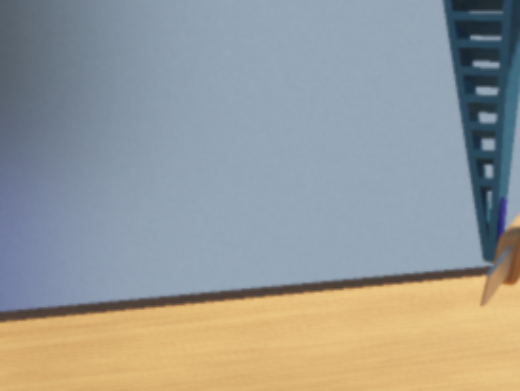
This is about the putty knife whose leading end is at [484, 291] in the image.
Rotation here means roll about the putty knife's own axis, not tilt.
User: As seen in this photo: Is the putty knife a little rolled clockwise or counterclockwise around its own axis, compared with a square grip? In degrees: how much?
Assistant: 12° clockwise
